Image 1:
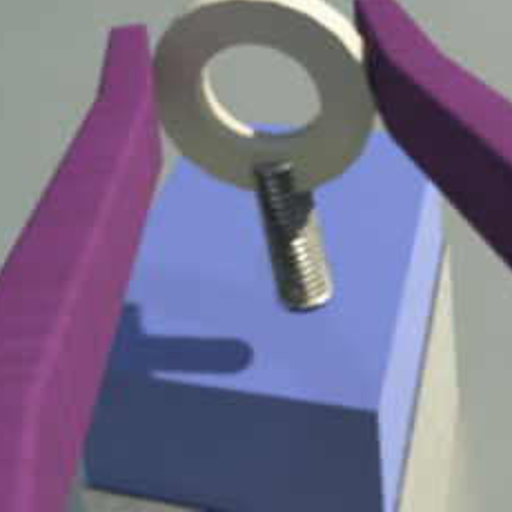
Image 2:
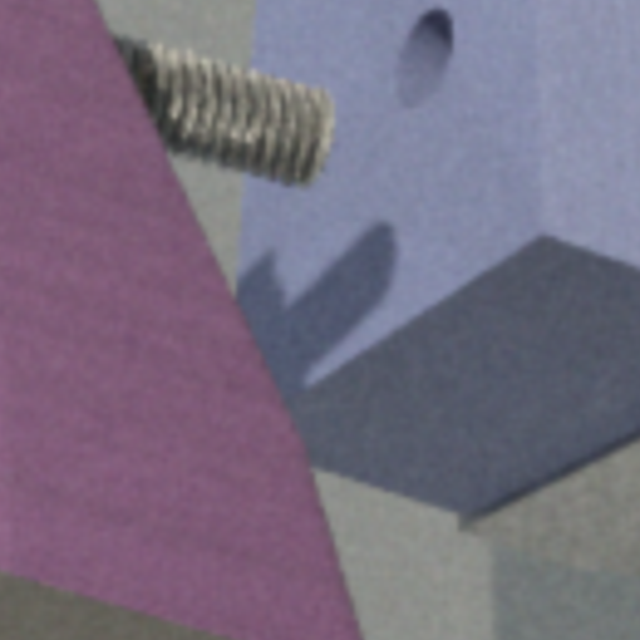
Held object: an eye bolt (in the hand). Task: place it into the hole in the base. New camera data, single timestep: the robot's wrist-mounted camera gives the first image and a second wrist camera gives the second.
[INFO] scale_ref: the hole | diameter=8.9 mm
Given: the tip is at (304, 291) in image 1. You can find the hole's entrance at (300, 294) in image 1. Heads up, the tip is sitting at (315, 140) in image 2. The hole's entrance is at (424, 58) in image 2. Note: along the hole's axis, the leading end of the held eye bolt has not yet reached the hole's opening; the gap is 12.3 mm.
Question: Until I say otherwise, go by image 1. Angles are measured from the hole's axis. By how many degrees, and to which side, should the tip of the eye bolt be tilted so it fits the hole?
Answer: 6° to the left
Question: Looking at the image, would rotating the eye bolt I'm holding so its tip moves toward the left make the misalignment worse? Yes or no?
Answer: No
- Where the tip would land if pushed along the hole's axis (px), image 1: (311, 360)
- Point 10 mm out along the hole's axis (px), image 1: (295, 242)
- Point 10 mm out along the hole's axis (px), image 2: (318, 18)
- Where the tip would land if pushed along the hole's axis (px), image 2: (456, 190)
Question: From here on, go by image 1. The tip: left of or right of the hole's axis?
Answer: Right
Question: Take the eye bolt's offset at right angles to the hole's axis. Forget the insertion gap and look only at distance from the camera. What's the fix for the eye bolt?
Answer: Move it away from the camera.
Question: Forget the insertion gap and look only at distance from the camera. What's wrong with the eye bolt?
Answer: Too close to the camera.
